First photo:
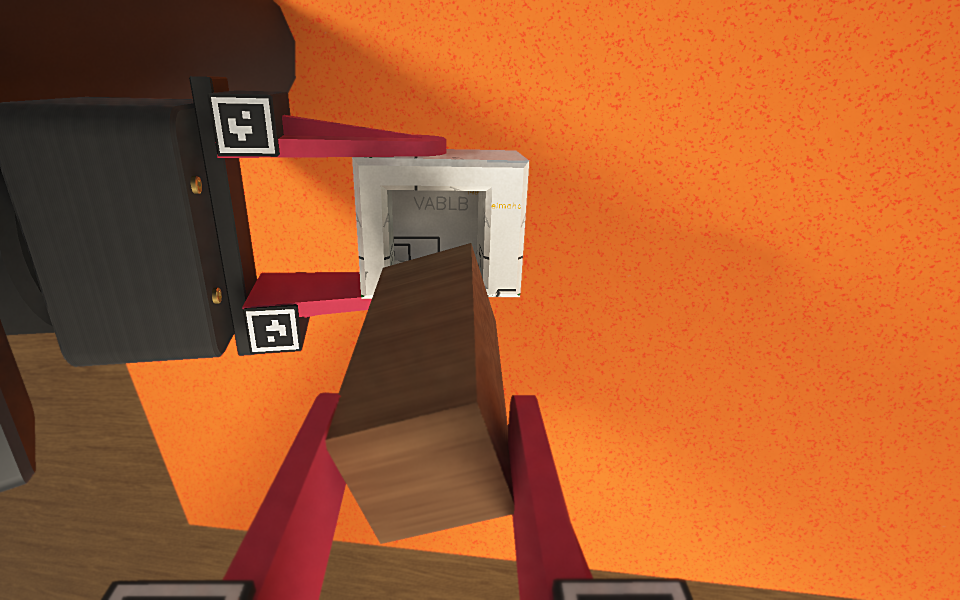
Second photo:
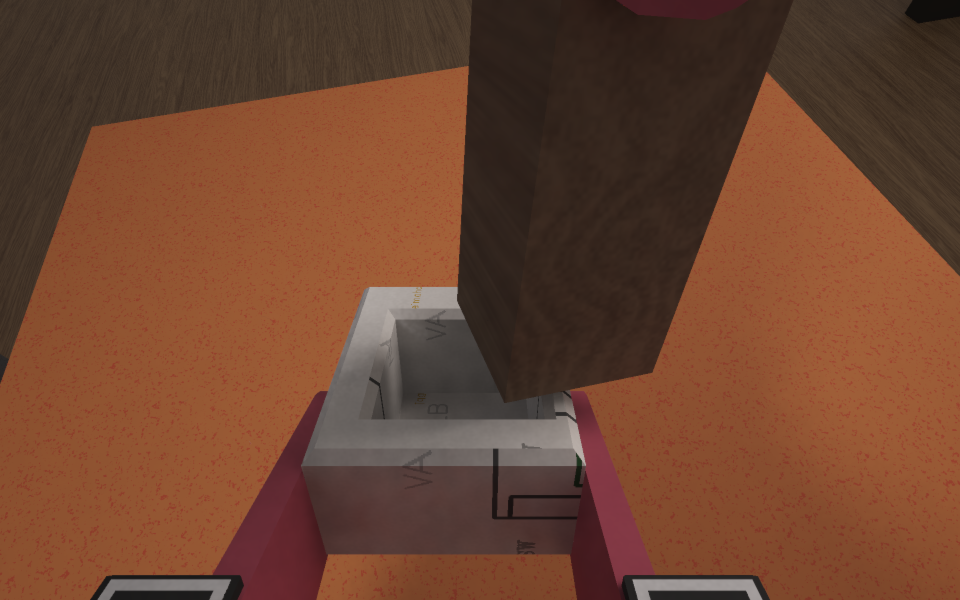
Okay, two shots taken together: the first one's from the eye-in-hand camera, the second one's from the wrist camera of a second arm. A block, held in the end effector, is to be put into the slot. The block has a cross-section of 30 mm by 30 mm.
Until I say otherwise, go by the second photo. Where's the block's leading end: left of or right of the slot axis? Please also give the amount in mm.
Right, 17.8 mm
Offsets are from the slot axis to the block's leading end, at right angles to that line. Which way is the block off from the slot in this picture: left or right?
right
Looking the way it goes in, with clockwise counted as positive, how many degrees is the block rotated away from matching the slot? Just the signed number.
-18
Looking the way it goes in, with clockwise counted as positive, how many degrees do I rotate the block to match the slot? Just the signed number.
+18
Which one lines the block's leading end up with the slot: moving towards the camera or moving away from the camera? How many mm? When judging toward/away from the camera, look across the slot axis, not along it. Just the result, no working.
Towards, 2.2 mm
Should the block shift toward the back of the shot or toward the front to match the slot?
Toward the front
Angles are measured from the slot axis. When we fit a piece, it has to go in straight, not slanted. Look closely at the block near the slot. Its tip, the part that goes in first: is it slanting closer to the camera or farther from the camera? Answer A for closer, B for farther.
B
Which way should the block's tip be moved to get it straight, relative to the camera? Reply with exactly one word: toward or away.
toward
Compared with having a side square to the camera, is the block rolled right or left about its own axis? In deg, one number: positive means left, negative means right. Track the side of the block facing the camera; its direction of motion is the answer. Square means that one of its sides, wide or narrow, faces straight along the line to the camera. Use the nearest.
-31
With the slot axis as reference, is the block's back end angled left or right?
Right
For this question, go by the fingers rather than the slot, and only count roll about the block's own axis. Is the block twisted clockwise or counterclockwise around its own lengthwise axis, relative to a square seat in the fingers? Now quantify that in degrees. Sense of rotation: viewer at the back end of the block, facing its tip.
Counterclockwise, 18 degrees
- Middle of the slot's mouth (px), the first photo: (437, 239)
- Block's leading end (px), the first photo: (441, 295)
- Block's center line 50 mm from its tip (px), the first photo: (433, 384)
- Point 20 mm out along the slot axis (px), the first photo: (438, 259)
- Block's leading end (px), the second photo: (548, 334)
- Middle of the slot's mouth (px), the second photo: (460, 356)
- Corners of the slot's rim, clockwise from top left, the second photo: (394, 313), (530, 313), (545, 412), (370, 412)
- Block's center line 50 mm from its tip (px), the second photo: (598, 73)
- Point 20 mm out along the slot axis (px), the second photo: (458, 272)
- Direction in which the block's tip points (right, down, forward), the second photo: [-0.07, 0.80, 0.60]
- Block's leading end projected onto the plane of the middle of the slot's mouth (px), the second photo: (546, 352)
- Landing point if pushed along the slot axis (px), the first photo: (440, 289)
